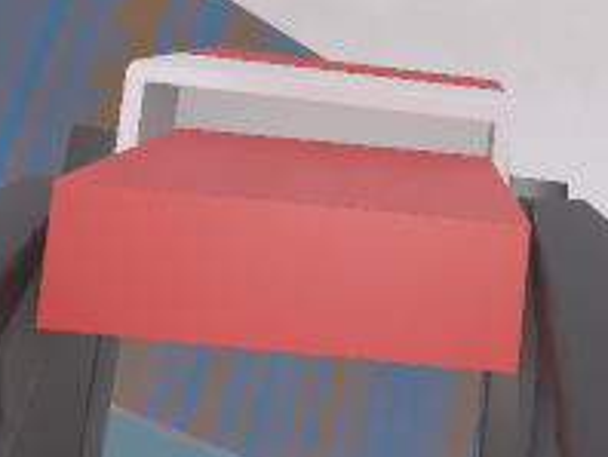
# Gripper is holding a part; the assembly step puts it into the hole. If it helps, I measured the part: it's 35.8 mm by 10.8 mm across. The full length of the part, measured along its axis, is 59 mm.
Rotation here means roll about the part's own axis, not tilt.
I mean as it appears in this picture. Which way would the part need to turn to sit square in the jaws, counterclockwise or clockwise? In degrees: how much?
3 deg counterclockwise
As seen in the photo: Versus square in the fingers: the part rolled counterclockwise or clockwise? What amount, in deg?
3 deg clockwise
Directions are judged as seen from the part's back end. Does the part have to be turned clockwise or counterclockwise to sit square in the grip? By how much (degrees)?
3 deg counterclockwise
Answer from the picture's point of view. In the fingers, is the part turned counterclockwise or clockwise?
Clockwise
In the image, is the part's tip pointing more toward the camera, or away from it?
Away
